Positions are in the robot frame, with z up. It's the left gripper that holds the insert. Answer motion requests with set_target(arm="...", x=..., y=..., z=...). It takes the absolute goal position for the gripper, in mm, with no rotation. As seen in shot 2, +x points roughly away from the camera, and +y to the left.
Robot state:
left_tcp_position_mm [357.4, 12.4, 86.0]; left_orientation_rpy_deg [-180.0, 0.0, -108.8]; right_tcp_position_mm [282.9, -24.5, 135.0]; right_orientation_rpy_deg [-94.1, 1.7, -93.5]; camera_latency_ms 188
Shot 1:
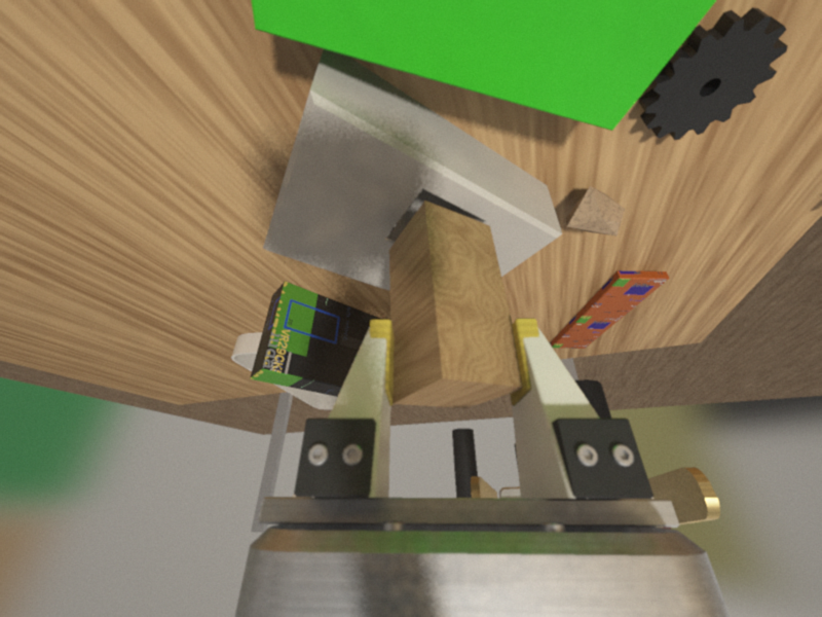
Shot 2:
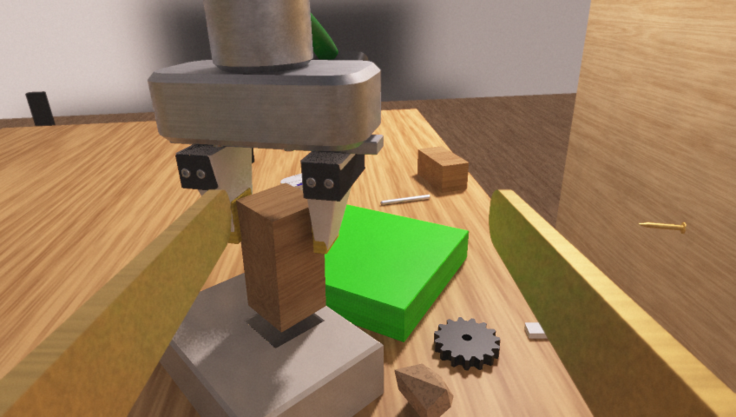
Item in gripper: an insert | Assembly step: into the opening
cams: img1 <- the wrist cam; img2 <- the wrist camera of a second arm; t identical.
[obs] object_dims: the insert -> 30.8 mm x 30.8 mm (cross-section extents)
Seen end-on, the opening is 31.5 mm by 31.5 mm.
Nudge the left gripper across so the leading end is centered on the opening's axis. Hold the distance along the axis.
set_target(arm="left", x=354.4, y=14.7, z=86.0)
